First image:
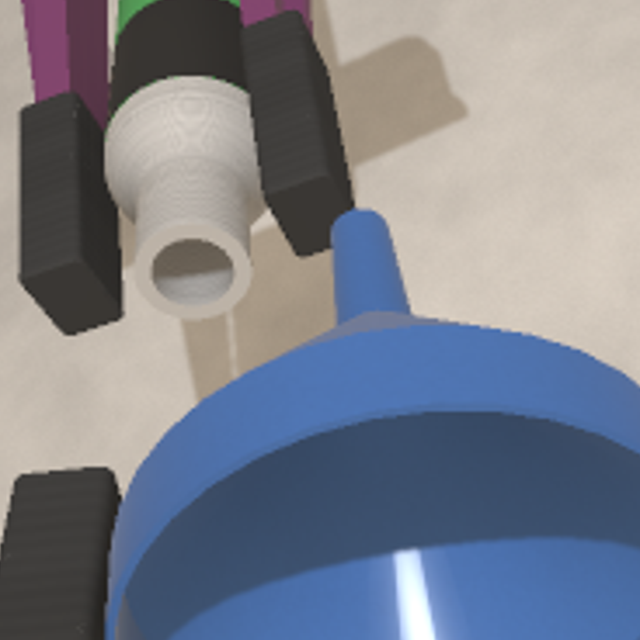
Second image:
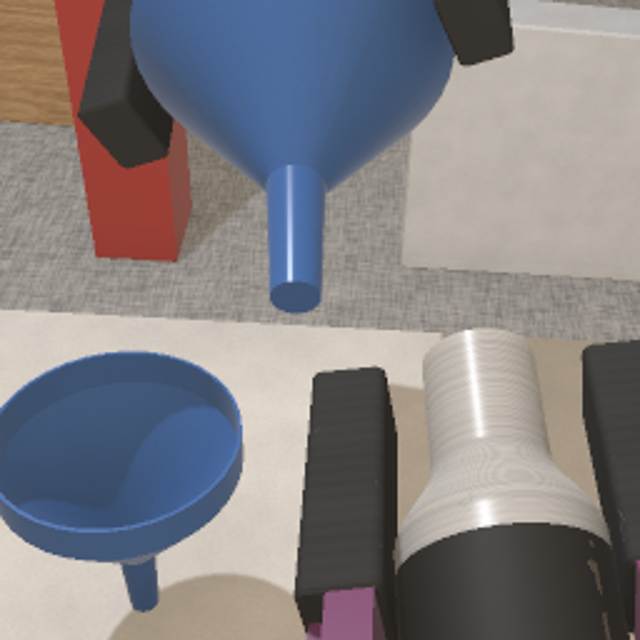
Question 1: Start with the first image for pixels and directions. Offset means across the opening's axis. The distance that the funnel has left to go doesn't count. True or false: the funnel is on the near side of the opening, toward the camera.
True
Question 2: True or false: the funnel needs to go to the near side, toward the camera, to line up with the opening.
False
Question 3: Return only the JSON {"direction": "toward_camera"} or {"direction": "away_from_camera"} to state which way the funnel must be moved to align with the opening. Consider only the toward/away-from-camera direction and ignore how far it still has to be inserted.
{"direction": "away_from_camera"}
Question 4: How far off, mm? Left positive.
-22.0 mm
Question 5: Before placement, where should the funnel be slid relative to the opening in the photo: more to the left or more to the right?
It should be slid more to the left.
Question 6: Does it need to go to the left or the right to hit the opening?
left
